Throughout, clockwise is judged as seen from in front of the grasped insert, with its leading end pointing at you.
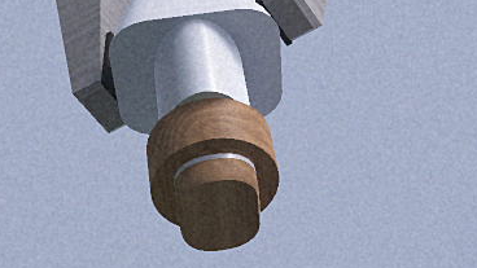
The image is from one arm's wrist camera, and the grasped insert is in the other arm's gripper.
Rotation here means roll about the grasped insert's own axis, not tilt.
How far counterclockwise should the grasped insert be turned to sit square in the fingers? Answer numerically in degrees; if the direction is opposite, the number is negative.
28
